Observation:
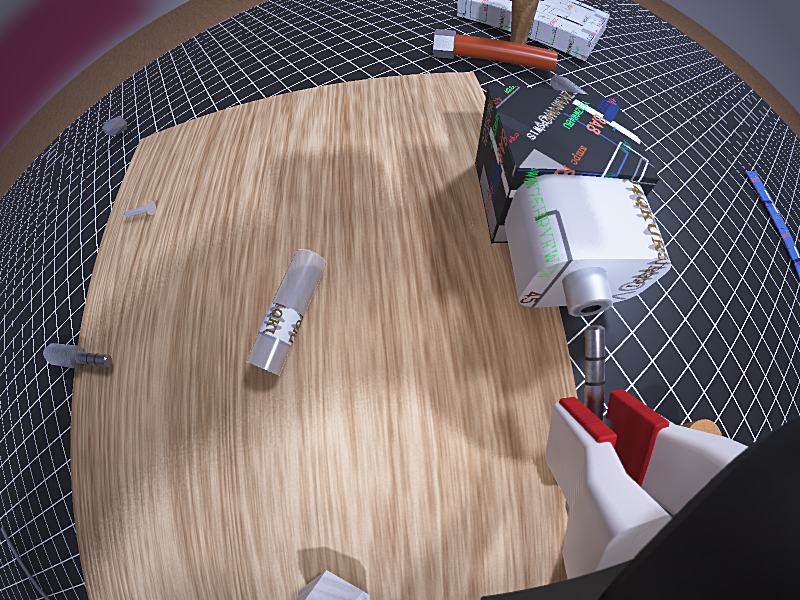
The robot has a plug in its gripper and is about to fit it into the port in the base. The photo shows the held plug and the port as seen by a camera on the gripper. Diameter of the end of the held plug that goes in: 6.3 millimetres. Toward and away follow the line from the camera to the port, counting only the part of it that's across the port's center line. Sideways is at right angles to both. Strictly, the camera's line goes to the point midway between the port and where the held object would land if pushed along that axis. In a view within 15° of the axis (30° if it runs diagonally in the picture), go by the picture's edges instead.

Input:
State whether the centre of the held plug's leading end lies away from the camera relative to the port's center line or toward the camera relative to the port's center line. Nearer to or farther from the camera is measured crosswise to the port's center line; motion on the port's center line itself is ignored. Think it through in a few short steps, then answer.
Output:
Leading end at (594, 326), port at (591, 308)
Gap along the axis ≈ 7.5 mm
Pushed straight in, it lands at (589, 302)
Its miss has a component of 6.6 px toward the camera
Scale that way ≈ 0.91 px/mm
Offset = 6.6 / 0.91 = 7.3 mm
=> toward

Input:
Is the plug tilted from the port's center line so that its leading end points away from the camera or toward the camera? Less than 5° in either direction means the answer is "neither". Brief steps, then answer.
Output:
If it were straight, the plug would be seen about 77° from end-on
It's seen about 93° from end-on
Its rear end leans 93 - 77 = 16° away from the camera, so its leading end points toward the camera
=> toward

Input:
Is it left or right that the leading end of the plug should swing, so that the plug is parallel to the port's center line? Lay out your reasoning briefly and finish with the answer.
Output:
Leading end at (594, 326)
20 mm back along its center line: (594, 391)
If it were straight, that would be at (605, 392)
The difference has a component of 10.6 px left
At about 3.24 px/mm, that's 10.6 / 3.24 = 3.3 mm
Its rear end leans asin(3.3 / 20) = 9° that way, so its leading end points right
=> left
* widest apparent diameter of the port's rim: 21 px
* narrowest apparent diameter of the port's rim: 6 px
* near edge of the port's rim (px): (590, 305)
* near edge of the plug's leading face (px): (594, 326)
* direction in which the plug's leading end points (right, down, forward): [-0.05, -1.00, 0.03]
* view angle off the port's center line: 74°
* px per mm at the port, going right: 3.0
